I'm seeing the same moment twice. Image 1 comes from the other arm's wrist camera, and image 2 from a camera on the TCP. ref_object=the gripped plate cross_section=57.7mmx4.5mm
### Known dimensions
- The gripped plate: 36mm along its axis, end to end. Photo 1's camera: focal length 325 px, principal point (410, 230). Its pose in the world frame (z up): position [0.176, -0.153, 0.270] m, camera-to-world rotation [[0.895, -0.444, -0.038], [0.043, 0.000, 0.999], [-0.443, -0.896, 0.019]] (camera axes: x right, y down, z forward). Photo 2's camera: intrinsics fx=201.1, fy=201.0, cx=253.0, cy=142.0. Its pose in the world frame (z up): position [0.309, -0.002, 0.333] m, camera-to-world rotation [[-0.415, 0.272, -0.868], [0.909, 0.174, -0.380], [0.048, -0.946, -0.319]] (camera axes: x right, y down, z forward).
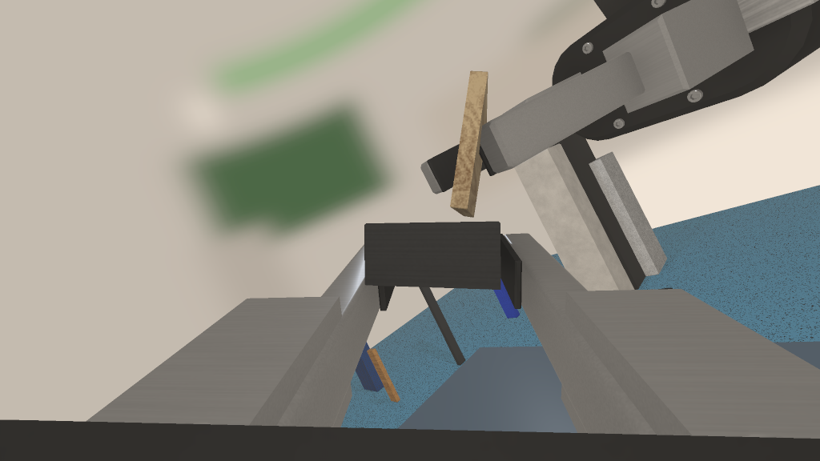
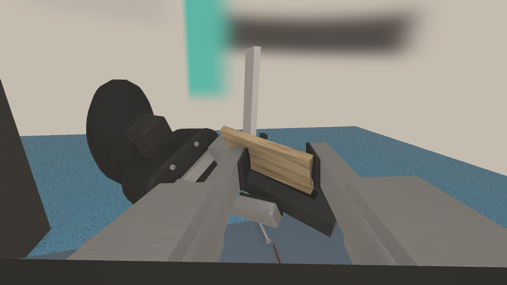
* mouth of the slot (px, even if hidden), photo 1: (459, 224)
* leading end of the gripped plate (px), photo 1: (464, 213)
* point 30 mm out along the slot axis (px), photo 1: (459, 140)
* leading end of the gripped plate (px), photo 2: (271, 174)
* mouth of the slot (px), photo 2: (275, 176)
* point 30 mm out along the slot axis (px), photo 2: (271, 145)
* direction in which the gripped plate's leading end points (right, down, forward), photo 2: [0.22, 0.63, 0.75]
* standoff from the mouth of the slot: 0.0037 m
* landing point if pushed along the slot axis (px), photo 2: (271, 177)
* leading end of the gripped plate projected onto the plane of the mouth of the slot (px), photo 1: (464, 224)
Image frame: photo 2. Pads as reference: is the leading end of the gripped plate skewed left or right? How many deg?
right, 5.9°
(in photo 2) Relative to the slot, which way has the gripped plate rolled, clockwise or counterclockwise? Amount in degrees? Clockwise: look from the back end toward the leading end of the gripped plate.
counterclockwise, 1.3°
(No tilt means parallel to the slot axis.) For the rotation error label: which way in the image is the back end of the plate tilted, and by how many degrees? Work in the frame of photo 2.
Left, 5.2°
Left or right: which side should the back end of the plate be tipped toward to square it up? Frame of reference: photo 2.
Right
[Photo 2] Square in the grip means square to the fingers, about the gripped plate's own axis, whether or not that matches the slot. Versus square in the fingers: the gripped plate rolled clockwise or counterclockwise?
clockwise
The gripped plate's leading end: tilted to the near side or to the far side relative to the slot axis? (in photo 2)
far side
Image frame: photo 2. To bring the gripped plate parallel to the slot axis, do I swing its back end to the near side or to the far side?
far side
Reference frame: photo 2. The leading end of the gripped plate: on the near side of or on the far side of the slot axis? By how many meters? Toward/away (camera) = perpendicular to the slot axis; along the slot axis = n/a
near side, 0.0005 m
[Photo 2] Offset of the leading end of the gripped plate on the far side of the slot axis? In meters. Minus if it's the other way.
-0.0005
